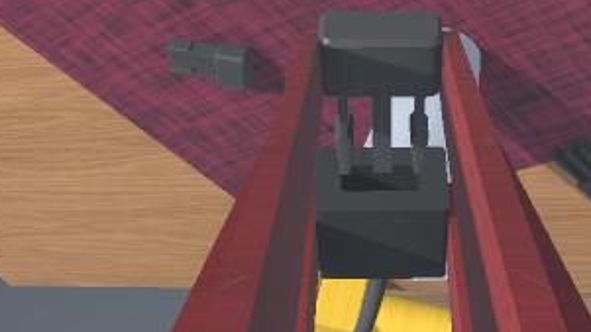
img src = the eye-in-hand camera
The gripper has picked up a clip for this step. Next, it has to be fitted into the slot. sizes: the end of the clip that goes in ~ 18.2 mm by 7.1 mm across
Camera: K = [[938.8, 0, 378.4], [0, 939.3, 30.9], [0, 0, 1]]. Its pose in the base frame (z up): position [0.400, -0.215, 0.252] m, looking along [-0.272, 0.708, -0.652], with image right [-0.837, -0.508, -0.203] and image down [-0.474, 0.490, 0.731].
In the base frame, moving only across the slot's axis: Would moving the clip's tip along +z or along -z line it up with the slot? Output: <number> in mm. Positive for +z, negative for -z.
-14.5
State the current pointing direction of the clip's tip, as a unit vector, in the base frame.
[-0.55, 0.83, 0.14]
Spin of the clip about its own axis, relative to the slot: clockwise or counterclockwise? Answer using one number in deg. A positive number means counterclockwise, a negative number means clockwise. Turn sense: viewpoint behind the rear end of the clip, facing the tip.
0
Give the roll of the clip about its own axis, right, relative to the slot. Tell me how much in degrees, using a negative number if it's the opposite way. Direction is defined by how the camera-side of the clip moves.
0
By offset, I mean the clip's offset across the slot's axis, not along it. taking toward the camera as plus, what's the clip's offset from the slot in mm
+15.0 mm
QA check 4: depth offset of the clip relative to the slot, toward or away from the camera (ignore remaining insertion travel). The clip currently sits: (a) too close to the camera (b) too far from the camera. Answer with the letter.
a
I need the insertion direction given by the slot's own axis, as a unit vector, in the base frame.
[-0.55, 0.83, 0.14]
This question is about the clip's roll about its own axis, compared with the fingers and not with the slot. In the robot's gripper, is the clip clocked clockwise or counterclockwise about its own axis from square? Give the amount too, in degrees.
0 deg
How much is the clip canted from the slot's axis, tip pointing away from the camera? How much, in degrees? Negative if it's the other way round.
0
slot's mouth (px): (381, 177)
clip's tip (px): (382, 161)
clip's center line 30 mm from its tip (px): (381, 49)
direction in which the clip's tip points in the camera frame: [0.01, 0.77, 0.64]
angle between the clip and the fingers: 68 deg
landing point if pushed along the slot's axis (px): (382, 230)
